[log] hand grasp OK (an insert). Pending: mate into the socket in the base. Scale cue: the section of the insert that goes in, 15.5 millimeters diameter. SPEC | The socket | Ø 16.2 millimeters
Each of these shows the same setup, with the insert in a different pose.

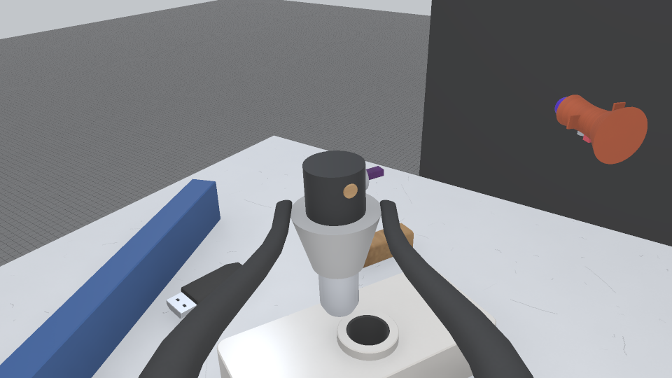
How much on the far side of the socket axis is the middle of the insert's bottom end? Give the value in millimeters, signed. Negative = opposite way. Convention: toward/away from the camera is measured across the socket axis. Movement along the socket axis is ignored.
+3.7

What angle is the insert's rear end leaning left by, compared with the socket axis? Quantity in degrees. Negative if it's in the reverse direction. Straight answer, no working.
+2
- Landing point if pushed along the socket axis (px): (339,322)

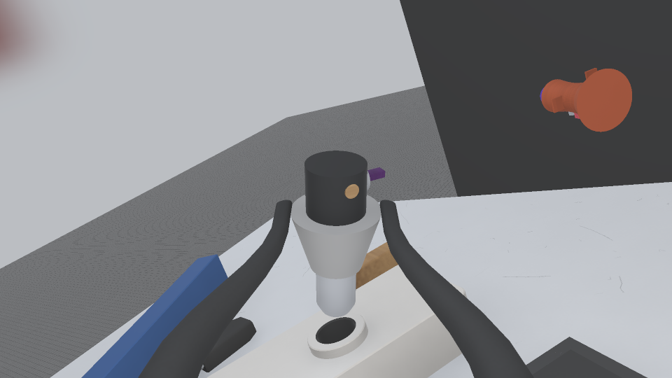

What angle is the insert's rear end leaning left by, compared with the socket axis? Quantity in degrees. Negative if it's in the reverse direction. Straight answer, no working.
-16
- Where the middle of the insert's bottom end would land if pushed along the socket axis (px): (344,327)
